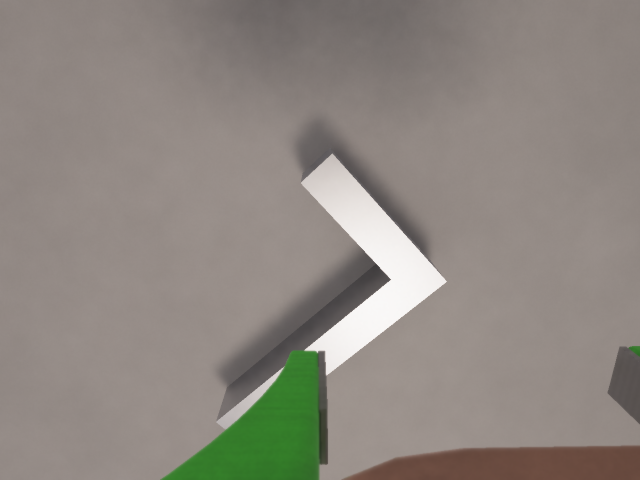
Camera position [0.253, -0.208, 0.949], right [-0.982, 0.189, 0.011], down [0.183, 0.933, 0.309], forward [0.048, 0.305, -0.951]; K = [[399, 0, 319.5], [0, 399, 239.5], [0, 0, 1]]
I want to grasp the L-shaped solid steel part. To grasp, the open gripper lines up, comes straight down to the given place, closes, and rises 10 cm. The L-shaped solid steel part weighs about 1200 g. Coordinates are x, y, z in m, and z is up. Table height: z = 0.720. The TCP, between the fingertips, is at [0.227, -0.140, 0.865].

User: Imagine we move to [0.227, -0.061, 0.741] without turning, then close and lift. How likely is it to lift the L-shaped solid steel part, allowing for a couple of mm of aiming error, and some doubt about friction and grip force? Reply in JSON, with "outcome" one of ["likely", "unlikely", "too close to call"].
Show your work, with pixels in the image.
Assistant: Open fingertips: [344, 353] and [463, 351]
Their height above the table: 0.021 m
Way in: a finger hits the L-shaped solid steel part at [344, 360].
Answer: {"outcome": "unlikely"}
